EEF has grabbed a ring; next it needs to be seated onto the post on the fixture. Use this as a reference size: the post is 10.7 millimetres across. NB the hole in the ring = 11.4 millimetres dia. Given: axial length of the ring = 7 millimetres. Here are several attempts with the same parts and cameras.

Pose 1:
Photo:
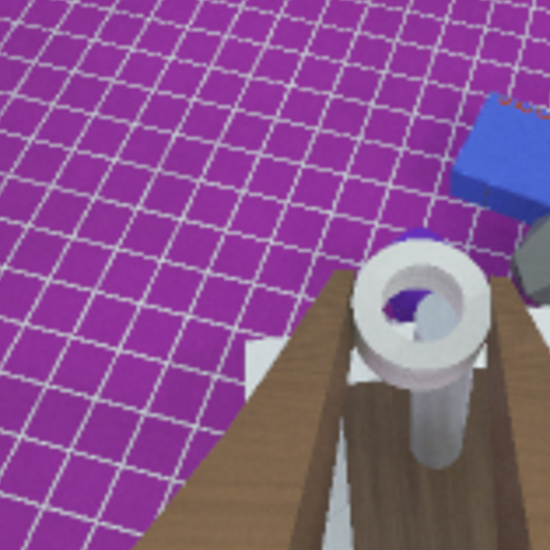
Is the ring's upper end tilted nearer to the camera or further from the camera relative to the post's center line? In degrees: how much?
0°
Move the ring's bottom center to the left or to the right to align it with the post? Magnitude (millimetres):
4 mm right
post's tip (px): (447, 319)

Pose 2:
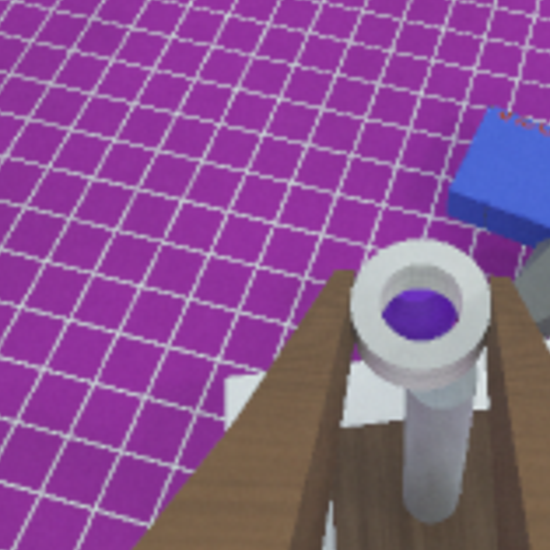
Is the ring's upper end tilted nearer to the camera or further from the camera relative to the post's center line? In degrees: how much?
0°
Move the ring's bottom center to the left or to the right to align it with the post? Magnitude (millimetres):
4 mm right
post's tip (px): (441, 372)

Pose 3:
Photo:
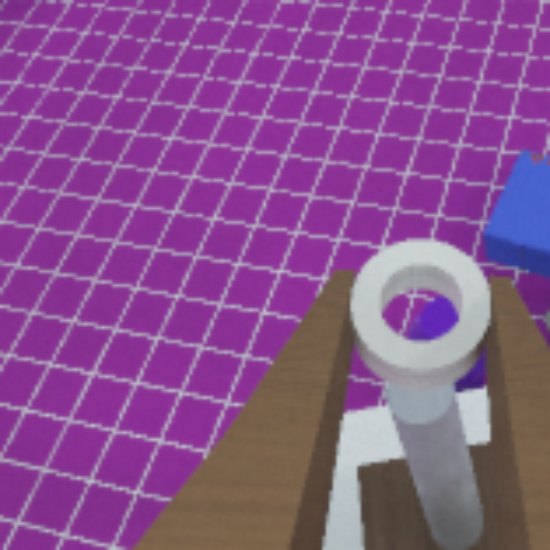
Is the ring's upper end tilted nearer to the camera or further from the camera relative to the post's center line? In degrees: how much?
6° nearer
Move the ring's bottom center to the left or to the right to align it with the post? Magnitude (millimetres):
3 mm left
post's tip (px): (420, 390)

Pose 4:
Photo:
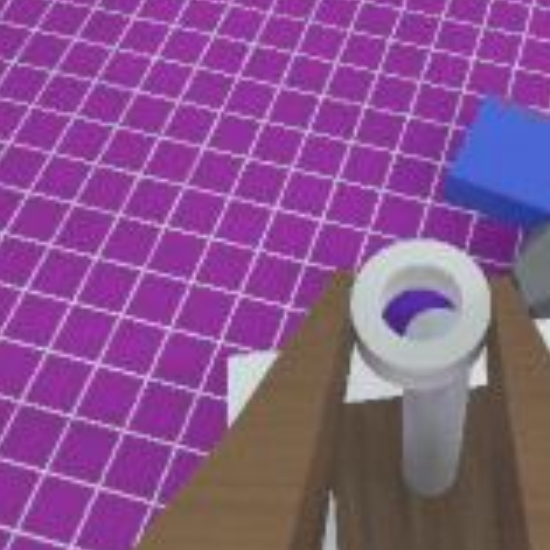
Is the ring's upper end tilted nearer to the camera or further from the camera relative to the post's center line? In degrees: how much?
0°
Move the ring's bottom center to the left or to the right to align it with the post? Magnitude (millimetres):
3 mm right
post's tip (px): (439, 341)

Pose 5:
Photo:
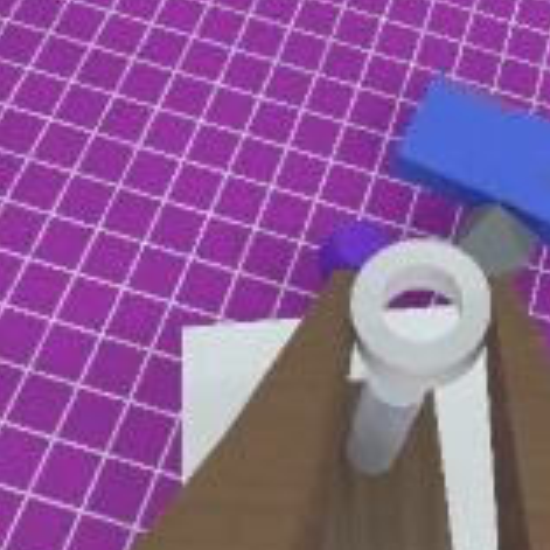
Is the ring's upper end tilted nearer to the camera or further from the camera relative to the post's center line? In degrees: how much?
4° further
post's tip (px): (399, 373)

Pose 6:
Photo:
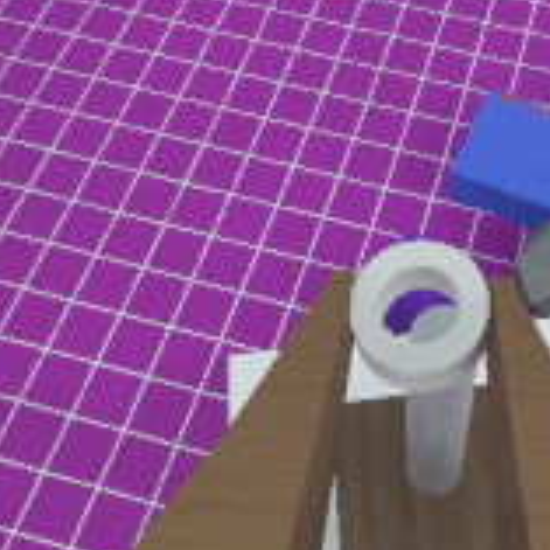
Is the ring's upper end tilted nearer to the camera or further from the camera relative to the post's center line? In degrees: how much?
2° nearer
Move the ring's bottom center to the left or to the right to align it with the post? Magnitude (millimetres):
3 mm right
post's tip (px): (444, 338)

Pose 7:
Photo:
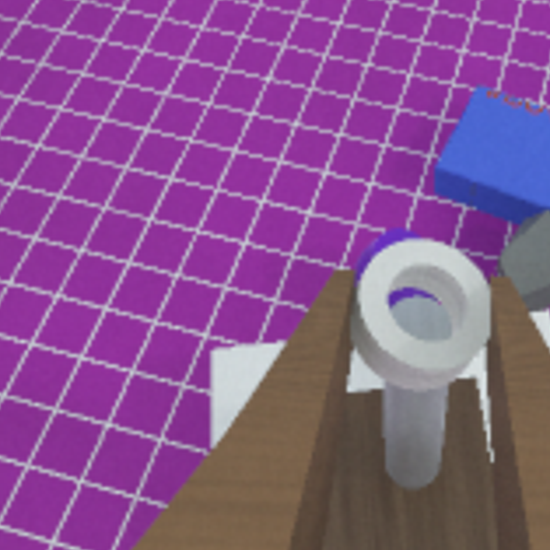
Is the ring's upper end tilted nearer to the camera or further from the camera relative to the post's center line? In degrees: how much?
1° further
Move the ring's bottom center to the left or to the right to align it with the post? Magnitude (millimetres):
1 mm right
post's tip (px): (417, 329)

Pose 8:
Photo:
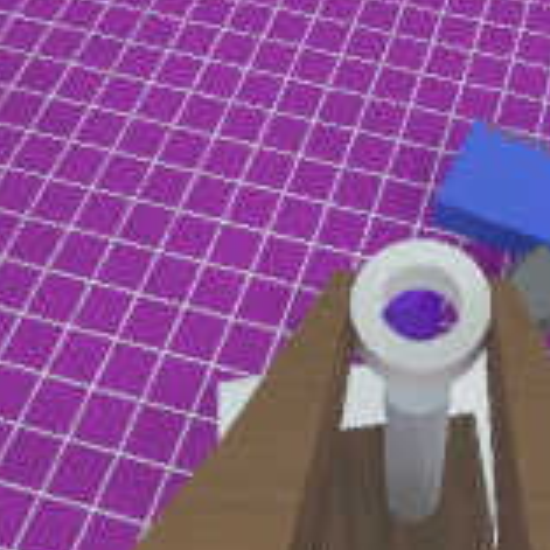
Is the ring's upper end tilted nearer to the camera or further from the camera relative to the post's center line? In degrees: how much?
0°
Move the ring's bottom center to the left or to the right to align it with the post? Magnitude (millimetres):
0 mm
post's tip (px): (417, 380)
